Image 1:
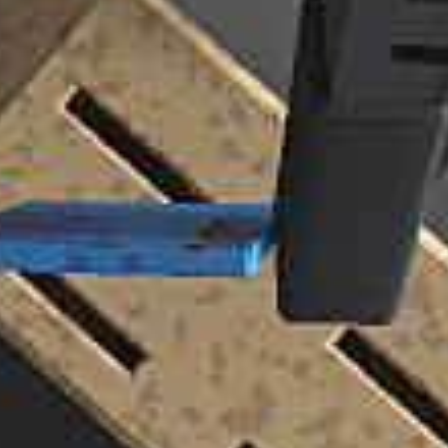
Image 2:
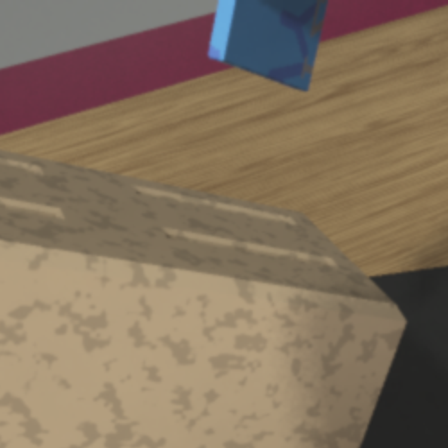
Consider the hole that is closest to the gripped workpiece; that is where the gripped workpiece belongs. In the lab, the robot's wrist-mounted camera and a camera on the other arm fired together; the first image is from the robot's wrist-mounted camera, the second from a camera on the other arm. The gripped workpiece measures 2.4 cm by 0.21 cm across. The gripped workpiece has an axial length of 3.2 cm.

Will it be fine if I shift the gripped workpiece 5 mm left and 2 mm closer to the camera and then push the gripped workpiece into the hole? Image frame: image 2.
No. That move goes the wrong way. Tilt the gripped workpiece's tail end 4° right and 10° closer to the camera, pivoting on its leading end. Turn it 40° clockwise, as seen from its tail end. Move the gripped workpiece 5 mm right and 2 mm closer to the camera. Then push it straight in.
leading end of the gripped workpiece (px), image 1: (155, 213)
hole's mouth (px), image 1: (156, 172)
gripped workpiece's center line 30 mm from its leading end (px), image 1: (87, 255)
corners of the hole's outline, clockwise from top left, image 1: (78, 87), (249, 238), (233, 257), (62, 106)
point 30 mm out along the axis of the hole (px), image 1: (143, 149)
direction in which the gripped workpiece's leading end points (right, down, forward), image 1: [0.23, -0.23, 0.95]
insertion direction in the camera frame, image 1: [0.10, -0.09, 0.99]
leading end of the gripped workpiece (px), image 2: (262, 76)
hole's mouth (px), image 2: (253, 248)
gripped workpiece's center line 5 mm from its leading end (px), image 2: (270, 36)
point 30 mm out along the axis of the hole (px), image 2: (319, 24)
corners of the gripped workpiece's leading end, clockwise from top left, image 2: (207, 57), (223, 61), (308, 92), (294, 89)
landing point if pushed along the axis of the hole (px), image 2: (219, 234)
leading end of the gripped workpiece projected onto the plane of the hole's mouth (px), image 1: (163, 221)
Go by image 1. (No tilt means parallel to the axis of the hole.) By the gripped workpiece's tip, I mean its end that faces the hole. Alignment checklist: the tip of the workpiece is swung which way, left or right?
right
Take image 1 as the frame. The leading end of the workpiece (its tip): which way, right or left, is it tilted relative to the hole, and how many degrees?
Right, 7°
